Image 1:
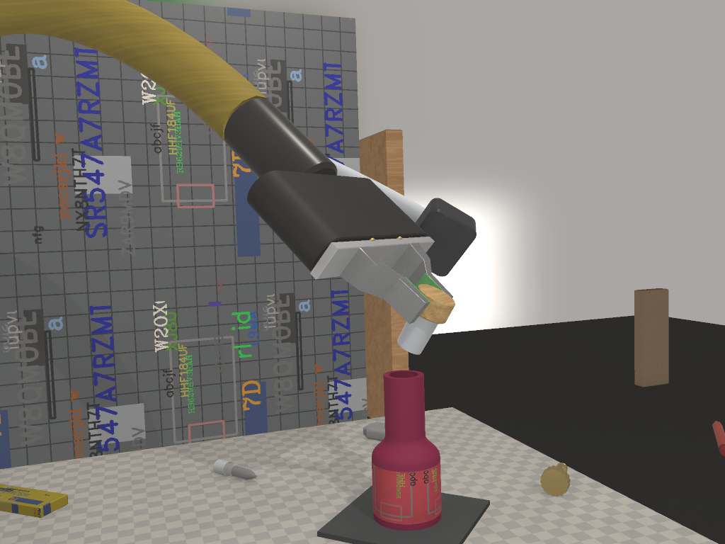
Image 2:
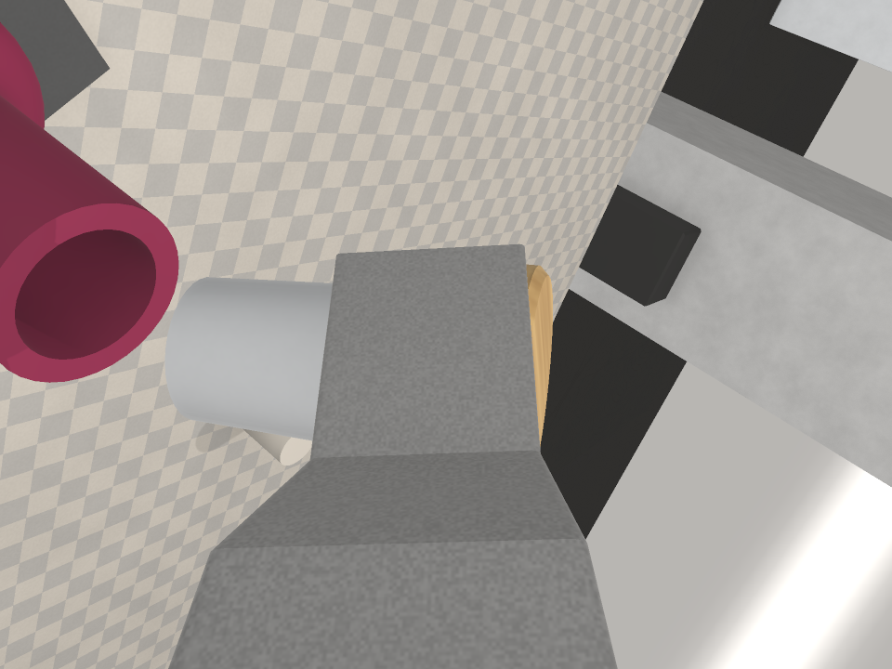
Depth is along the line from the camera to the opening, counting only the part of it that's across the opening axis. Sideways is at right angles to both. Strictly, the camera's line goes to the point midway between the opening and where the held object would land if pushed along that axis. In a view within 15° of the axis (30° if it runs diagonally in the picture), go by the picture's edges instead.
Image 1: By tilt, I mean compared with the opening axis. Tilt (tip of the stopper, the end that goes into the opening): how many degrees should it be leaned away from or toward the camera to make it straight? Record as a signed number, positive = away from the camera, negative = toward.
-13°
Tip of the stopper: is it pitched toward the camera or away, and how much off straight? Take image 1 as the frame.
Away, 13°
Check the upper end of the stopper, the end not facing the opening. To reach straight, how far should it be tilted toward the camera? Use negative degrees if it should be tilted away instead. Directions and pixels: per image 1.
-13°
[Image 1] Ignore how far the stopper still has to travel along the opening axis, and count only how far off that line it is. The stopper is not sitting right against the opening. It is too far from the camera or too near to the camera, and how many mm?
Too near to the camera, by 2.0 mm.
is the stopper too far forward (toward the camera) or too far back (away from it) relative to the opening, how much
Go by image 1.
too far forward, 2.0 mm
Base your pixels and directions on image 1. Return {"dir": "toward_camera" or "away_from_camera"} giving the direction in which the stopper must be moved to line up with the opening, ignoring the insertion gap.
{"dir": "away_from_camera"}
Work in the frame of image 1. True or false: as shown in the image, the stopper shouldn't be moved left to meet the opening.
False
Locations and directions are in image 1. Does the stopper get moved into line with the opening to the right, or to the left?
left
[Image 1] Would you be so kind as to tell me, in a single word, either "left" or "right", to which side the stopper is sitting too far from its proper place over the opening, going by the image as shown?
right
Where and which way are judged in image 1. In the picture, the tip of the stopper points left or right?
left
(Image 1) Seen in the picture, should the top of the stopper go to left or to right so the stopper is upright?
left
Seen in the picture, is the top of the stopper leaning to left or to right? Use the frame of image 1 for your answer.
right
